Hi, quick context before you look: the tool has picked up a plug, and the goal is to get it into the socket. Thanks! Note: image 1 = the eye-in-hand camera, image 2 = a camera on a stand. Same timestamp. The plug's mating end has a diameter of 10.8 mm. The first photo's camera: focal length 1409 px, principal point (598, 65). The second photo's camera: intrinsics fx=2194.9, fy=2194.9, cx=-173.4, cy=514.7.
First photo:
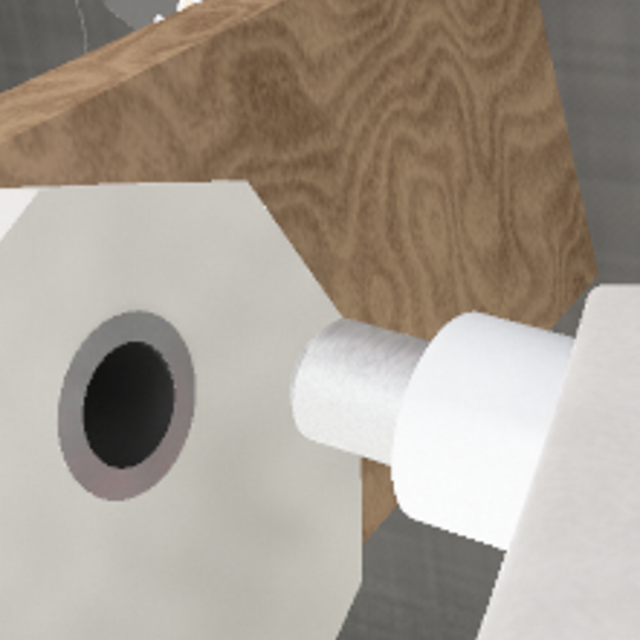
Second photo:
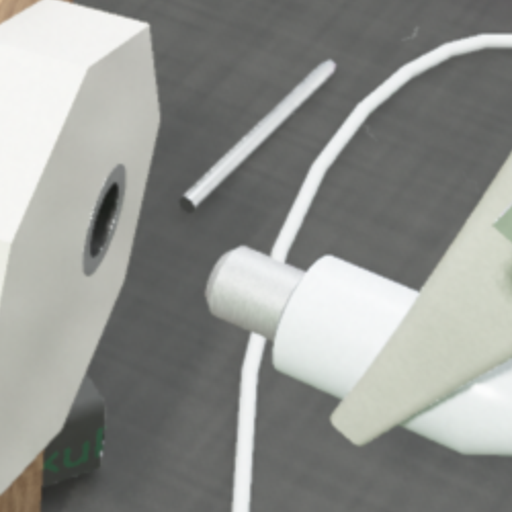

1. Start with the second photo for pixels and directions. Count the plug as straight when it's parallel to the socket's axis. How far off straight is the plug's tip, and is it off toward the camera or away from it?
10°, away from the camera

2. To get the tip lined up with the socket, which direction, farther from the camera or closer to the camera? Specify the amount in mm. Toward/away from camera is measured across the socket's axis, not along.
4.3 mm closer

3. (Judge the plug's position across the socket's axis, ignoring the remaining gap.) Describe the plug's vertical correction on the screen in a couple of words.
Move it up

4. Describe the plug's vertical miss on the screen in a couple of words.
Too far down

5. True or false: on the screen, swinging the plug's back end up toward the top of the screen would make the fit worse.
False

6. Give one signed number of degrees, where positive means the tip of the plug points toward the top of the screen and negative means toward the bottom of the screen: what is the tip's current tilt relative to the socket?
6

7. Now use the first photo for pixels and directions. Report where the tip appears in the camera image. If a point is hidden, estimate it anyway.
(316, 374)

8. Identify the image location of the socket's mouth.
(130, 404)

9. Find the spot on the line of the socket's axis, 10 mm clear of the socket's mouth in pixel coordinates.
(214, 410)

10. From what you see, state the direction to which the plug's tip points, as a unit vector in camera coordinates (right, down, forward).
[-0.90, -0.15, 0.42]

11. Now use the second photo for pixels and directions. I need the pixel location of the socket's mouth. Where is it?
(104, 220)

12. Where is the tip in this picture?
(219, 276)

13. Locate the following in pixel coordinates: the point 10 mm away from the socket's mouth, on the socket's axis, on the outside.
(169, 239)

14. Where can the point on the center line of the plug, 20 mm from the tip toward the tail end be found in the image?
(343, 330)

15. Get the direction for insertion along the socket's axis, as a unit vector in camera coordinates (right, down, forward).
[-0.90, -0.32, 0.31]

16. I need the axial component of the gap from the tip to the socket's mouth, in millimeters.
17.8

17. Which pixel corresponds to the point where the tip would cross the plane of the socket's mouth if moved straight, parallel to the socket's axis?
(104, 242)

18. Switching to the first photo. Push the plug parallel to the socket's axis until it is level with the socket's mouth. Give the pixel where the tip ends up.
(165, 365)
